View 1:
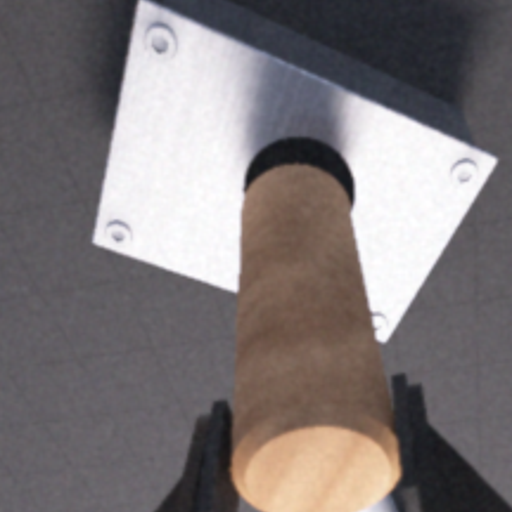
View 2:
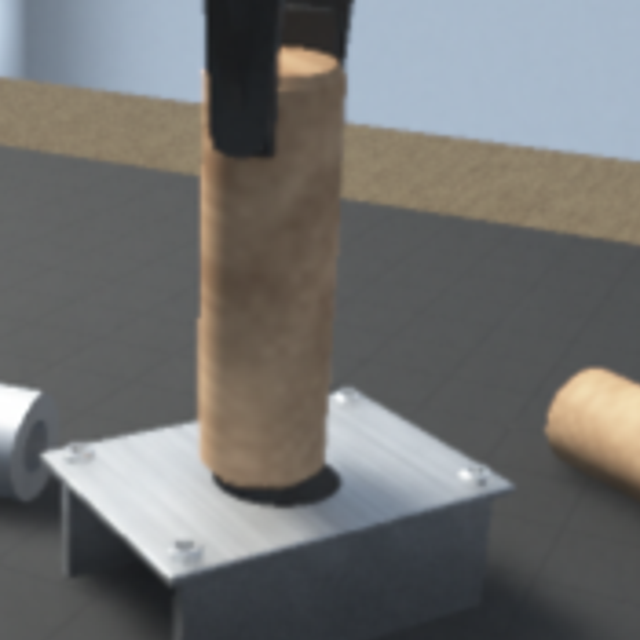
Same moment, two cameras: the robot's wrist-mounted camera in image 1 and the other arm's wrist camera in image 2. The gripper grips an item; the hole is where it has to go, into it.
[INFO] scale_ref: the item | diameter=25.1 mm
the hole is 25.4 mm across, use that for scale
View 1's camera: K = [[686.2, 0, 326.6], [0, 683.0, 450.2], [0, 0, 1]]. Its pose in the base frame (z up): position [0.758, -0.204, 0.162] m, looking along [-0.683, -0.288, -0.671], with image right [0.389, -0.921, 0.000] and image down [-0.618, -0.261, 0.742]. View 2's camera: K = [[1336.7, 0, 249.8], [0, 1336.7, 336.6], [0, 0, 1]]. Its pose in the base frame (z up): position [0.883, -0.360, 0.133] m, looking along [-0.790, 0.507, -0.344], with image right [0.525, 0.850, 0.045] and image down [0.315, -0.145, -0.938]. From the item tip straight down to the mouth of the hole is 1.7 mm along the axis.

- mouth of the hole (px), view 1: (299, 193)
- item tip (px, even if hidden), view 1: (295, 215)
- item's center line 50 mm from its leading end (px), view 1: (307, 353)
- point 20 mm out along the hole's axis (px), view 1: (297, 242)
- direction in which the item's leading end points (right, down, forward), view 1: [-0.07, -0.72, 0.69]
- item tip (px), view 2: (262, 461)
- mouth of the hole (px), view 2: (276, 477)
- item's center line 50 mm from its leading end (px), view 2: (270, 222)
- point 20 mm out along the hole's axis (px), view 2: (282, 382)
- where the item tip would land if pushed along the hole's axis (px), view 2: (261, 469)
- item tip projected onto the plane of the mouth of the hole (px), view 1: (295, 211)
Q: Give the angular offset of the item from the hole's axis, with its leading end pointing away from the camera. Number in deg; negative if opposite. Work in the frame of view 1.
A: 2
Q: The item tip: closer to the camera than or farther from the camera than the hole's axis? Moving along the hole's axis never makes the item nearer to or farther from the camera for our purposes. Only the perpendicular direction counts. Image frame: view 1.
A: farther
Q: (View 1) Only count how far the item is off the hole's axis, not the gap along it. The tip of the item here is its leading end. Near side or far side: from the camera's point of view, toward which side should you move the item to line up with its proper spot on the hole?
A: Near side
